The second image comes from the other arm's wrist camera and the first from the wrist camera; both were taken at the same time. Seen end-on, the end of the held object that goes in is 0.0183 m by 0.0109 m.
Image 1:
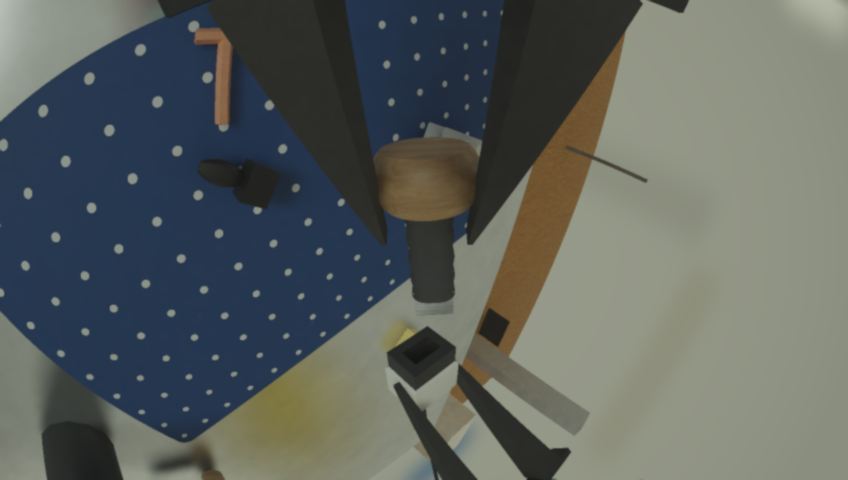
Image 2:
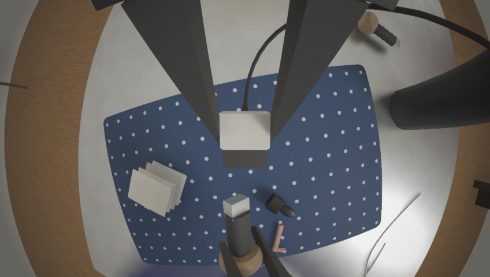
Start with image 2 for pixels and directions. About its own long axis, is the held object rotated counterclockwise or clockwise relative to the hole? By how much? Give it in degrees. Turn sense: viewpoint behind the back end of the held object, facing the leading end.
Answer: Clockwise, 43°

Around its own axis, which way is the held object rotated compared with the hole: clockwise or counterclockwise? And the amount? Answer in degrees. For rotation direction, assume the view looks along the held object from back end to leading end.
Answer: Clockwise, 43°

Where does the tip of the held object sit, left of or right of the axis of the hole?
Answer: Left

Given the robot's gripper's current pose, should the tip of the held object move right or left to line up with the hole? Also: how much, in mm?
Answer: Right, 7.2 mm

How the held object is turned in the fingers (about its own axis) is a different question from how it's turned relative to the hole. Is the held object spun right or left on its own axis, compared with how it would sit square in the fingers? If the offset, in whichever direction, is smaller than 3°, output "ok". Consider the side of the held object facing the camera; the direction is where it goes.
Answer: ok

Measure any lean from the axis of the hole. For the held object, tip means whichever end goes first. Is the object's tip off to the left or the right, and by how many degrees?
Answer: The left, 3°

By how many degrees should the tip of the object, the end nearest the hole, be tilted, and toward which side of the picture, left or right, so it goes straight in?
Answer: 3° to the right

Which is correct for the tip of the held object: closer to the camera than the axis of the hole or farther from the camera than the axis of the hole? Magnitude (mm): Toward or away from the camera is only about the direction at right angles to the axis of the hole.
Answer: Closer, 2.1 mm
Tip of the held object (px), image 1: [434, 307]
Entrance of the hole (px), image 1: [421, 350]
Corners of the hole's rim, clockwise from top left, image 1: [401, 353], [427, 336], [441, 346], [415, 365]
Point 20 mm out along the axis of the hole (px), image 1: [421, 324]
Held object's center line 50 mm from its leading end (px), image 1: [429, 217]
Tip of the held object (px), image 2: [236, 198]
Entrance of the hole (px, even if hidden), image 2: [245, 163]
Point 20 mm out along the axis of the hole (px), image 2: [245, 187]
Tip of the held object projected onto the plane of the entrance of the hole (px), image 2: [235, 164]
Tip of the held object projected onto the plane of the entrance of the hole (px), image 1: [433, 345]
